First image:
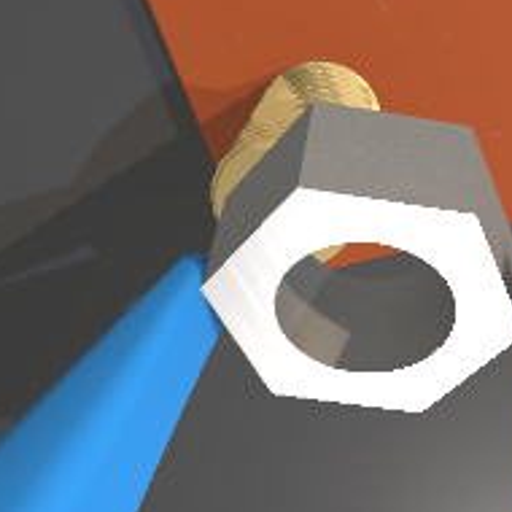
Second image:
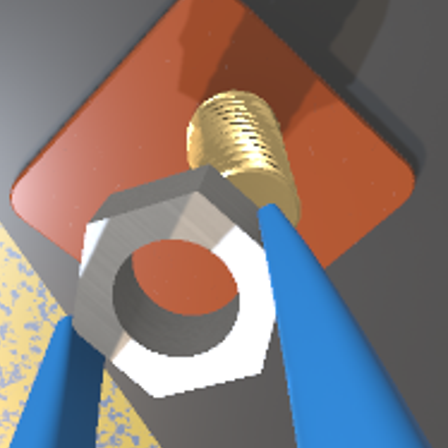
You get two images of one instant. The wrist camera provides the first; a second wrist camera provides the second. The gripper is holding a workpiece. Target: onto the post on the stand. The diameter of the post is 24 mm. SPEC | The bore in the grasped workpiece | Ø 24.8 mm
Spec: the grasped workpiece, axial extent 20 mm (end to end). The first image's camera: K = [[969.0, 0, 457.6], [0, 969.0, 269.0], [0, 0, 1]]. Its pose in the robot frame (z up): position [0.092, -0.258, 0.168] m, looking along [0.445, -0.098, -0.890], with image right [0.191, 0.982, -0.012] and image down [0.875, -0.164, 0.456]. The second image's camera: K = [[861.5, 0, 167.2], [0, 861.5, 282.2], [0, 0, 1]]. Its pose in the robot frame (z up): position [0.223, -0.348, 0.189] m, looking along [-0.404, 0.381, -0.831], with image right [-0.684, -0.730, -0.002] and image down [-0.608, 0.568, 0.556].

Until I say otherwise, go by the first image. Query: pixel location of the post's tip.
(285, 205)
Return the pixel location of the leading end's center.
(373, 218)
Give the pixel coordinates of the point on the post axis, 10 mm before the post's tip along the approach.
(273, 232)
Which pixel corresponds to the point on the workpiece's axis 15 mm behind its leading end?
(368, 285)
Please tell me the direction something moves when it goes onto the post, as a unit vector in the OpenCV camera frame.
[0.01, -0.46, 0.89]
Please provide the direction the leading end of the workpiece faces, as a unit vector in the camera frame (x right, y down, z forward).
[-0.01, -0.66, 0.75]
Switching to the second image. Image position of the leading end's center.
(189, 262)
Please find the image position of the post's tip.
(245, 217)
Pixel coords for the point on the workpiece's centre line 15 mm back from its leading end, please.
(179, 289)
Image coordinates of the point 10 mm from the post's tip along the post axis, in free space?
(249, 241)
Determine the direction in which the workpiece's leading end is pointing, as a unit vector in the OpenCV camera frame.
[0.15, -0.38, 0.91]
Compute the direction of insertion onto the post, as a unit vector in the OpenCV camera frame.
[0.00, -0.56, 0.83]
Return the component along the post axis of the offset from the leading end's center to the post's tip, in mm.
5
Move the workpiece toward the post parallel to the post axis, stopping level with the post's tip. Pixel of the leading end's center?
(188, 249)
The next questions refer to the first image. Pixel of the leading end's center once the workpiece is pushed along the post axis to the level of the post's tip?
(376, 204)
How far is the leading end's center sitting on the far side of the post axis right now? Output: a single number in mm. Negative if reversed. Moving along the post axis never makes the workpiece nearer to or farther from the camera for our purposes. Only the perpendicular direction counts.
-5
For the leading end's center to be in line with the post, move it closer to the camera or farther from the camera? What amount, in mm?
5 mm farther
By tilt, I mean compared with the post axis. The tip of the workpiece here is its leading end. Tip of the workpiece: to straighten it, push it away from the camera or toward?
Away
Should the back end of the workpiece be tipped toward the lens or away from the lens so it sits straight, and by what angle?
Toward the lens, 13°
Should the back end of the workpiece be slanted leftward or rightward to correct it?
It should be slanted leftward.
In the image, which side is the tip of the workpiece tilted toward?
Left
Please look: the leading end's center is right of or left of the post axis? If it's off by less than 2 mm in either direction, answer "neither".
Right
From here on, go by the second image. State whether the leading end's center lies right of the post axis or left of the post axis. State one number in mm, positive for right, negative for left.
-13
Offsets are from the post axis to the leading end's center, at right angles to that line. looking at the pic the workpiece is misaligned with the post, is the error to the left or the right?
to the left
